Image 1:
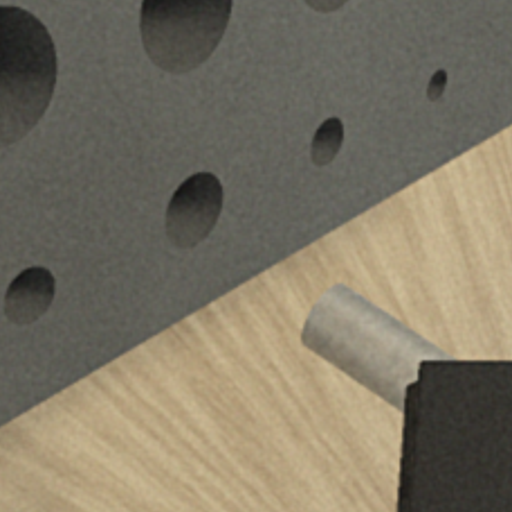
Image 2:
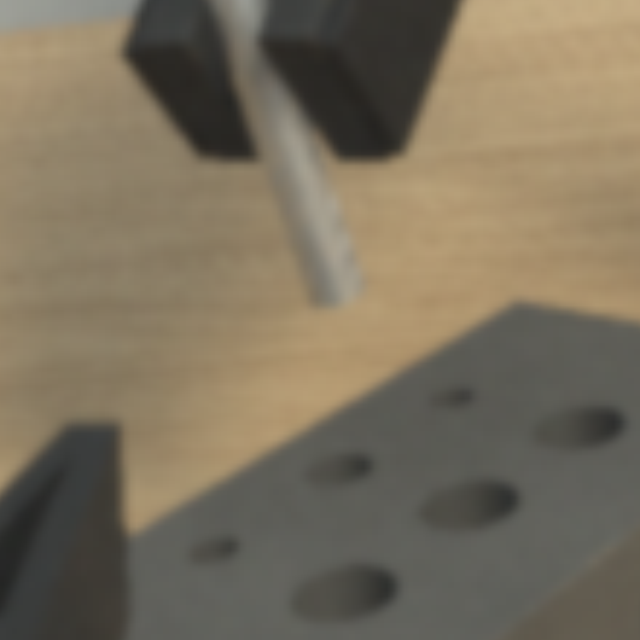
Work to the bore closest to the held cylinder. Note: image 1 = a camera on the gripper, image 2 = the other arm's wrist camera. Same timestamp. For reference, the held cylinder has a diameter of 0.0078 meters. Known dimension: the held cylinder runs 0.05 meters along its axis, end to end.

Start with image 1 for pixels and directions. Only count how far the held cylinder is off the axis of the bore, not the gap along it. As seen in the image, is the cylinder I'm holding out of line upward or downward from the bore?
downward
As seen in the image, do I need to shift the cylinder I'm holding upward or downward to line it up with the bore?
upward
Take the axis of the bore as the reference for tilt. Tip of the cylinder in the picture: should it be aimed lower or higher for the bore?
lower
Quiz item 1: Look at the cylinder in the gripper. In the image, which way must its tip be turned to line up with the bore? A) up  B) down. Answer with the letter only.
B
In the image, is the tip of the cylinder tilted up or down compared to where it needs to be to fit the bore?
up
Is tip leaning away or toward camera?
toward
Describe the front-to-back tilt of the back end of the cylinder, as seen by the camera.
Leaning away from the camera
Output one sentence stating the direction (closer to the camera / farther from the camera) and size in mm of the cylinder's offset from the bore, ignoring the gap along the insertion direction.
The cylinder is 4 mm closer to the camera.
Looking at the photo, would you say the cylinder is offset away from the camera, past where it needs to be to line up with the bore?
No
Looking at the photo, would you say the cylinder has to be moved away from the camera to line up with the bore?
Yes
